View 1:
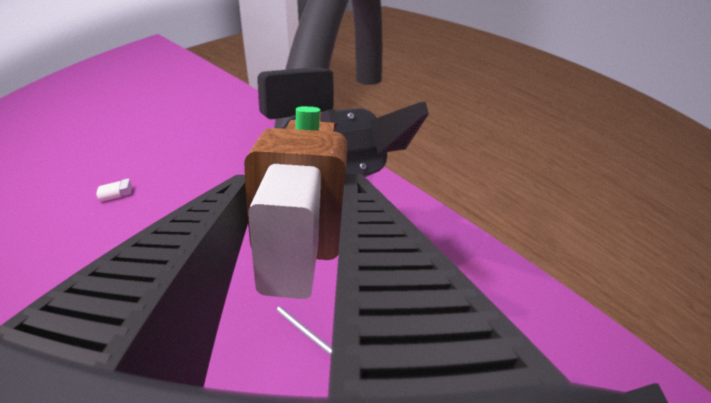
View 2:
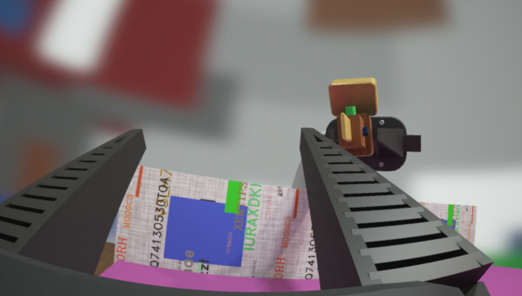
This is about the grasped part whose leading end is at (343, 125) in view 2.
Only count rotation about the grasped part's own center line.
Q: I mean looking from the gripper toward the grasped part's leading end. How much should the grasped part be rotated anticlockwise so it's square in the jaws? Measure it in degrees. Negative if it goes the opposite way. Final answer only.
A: 5

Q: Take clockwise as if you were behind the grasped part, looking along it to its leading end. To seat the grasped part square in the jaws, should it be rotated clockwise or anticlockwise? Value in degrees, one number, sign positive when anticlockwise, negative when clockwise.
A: 5
